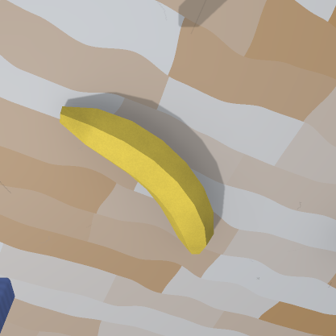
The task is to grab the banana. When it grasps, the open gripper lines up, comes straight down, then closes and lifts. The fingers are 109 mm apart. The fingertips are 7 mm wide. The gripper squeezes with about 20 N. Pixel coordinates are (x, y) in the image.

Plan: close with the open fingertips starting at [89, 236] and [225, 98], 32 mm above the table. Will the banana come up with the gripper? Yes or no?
No
